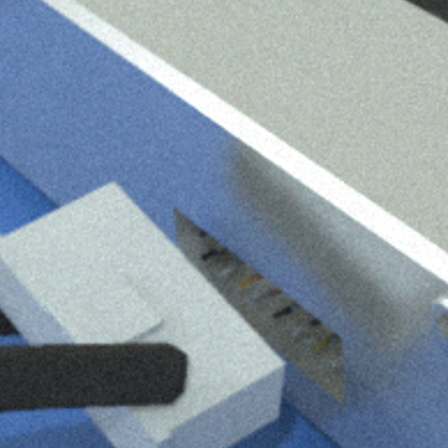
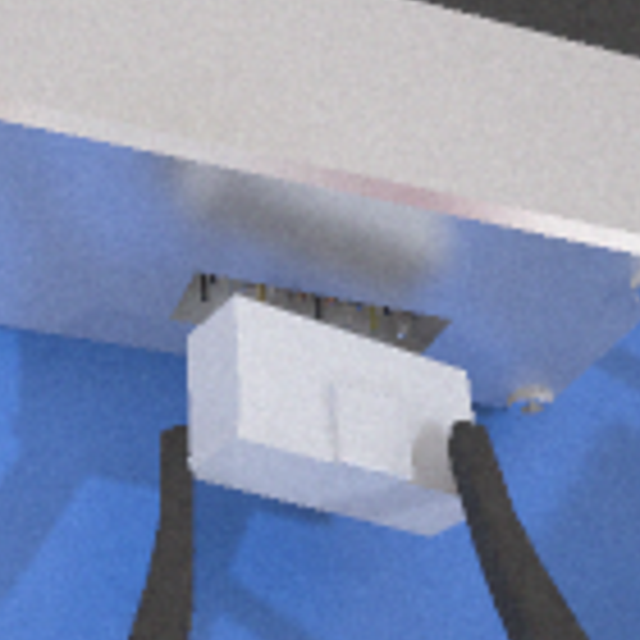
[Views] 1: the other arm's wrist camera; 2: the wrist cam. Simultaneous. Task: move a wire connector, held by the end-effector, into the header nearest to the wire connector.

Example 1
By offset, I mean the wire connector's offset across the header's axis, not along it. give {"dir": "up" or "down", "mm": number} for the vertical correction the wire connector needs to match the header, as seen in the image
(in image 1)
{"dir": "down", "mm": 4}
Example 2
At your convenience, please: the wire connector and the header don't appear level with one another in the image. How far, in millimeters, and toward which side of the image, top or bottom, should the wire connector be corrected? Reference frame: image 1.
Toward the bottom, 4 mm
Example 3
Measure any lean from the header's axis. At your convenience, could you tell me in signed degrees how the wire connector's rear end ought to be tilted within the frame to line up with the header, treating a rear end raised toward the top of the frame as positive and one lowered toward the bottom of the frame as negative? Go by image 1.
+2°
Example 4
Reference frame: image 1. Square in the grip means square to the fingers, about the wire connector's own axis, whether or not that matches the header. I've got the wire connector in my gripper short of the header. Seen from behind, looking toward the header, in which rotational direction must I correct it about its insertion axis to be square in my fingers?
Counter-clockwise
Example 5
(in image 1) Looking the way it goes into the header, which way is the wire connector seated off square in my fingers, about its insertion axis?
Clockwise
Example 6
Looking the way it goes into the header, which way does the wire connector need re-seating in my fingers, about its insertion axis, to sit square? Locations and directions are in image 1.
Counterclockwise
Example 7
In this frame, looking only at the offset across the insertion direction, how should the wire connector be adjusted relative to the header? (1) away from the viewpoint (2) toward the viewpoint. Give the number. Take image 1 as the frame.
1
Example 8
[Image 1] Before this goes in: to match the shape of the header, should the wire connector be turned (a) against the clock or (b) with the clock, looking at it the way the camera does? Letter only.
a
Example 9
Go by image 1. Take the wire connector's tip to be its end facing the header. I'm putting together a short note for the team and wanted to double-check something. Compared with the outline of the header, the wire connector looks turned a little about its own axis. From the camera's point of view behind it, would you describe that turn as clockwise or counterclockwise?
Clockwise
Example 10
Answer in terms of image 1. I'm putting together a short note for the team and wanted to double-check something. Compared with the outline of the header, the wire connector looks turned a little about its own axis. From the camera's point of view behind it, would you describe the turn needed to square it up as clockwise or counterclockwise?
Counterclockwise
